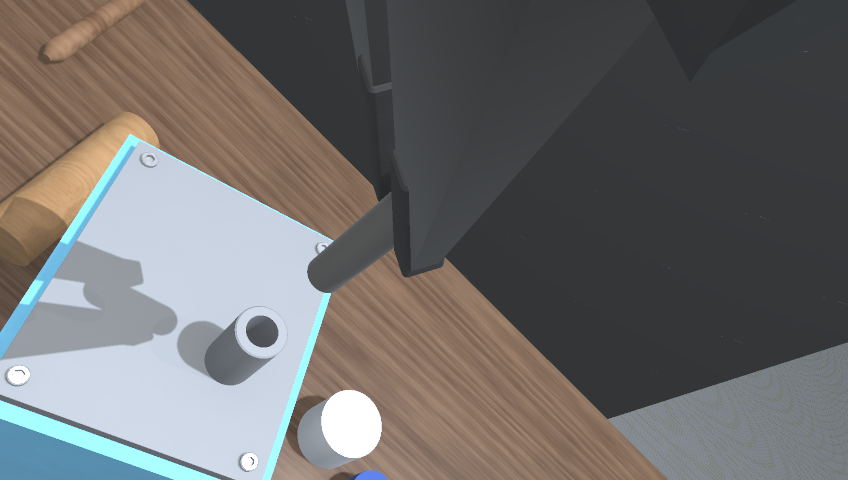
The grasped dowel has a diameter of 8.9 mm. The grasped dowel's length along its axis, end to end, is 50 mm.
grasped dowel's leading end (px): (325, 274)
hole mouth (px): (262, 331)
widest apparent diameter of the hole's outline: 34 px
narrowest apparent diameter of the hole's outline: 31 px
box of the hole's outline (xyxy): [245, 315, 278, 347]
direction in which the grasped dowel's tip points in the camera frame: [-0.55, 0.39, 0.73]
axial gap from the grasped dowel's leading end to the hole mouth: 39.4 mm
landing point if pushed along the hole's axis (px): (262, 331)
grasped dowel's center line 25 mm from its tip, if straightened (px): (379, 225)
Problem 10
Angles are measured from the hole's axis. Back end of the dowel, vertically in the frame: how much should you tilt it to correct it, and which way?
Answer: 2°, up
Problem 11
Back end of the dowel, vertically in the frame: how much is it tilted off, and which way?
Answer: 2°, down
